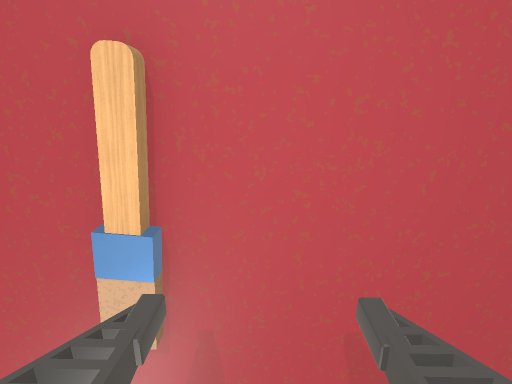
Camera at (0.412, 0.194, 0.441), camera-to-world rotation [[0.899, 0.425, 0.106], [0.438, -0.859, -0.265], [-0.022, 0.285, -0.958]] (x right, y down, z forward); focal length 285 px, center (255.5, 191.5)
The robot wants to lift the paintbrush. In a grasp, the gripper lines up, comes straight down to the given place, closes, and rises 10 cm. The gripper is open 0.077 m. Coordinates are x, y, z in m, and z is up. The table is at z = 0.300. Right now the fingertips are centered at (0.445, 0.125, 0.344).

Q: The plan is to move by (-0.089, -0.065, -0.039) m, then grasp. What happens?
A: A finger hits the paintbrush on the way in.

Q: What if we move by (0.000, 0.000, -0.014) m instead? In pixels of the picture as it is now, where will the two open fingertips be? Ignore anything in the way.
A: (176, 284) and (347, 287)

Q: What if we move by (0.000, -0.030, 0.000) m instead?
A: (142, 355) and (319, 359)
